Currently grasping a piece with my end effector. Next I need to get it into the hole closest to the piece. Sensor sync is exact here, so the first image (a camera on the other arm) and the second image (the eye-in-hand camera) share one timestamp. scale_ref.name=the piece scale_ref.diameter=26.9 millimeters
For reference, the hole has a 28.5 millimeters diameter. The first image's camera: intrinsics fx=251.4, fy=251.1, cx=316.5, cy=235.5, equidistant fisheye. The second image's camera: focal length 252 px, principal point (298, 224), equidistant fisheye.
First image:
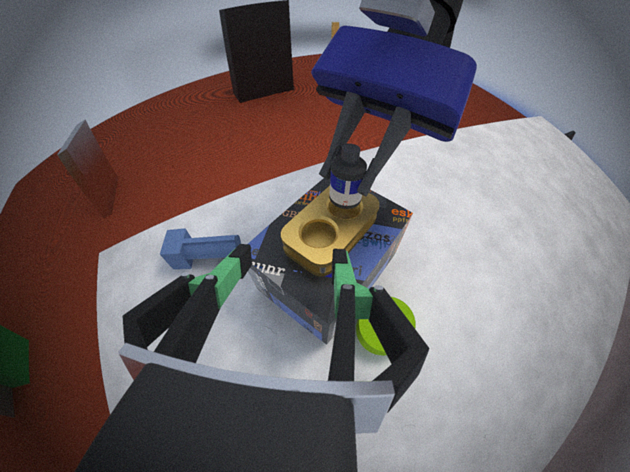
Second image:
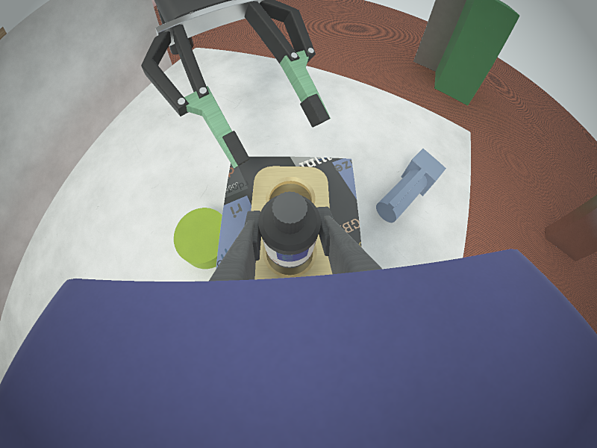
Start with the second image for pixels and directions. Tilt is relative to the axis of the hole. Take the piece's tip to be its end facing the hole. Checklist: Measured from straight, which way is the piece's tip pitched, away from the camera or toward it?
The tip is pitched 2° away from the camera.
